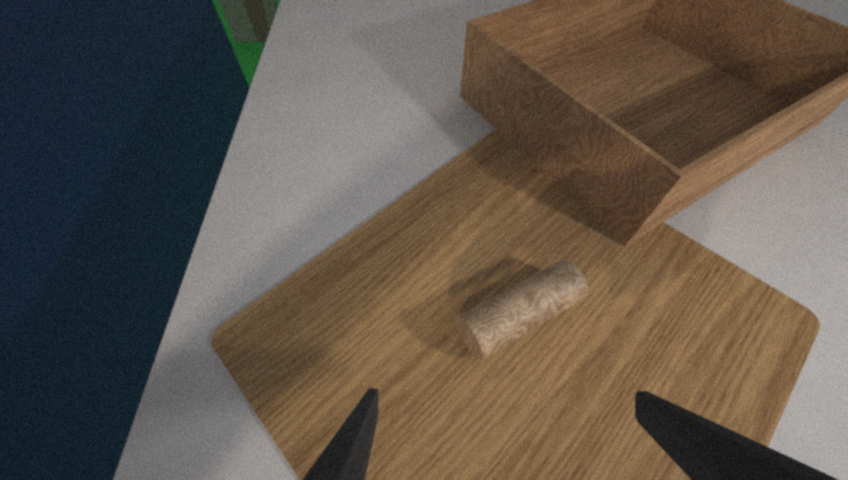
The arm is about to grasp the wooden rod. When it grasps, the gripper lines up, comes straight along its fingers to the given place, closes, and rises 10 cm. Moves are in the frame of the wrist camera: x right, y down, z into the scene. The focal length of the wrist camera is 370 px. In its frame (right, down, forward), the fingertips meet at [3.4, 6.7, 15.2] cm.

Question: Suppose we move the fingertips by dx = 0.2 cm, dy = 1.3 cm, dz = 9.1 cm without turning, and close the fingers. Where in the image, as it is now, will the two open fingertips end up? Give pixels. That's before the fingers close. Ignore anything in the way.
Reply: [399, 361] and [559, 363]

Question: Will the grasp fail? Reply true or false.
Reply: true

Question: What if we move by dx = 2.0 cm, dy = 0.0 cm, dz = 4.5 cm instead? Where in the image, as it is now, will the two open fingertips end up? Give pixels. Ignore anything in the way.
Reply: [425, 365] and [623, 367]

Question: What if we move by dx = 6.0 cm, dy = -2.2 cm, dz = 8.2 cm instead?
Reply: [490, 311] and [657, 313]

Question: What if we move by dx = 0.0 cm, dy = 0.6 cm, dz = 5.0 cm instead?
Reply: [389, 373] and [583, 375]

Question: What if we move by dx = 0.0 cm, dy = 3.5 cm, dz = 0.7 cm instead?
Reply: [380, 476] and [626, 479]

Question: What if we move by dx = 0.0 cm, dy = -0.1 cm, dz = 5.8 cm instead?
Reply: [391, 354] and [576, 356]

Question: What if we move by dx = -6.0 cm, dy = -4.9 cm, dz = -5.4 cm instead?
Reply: [125, 307] and [525, 310]

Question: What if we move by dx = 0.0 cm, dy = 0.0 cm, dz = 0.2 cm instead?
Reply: [379, 400] and [632, 402]
